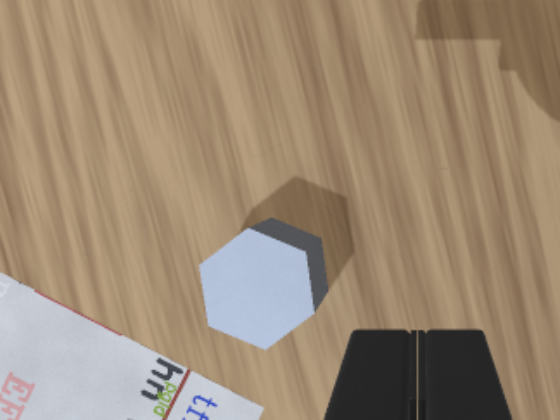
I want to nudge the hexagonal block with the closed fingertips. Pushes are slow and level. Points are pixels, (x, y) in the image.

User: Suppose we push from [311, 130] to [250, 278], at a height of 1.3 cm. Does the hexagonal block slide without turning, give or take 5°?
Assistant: No.
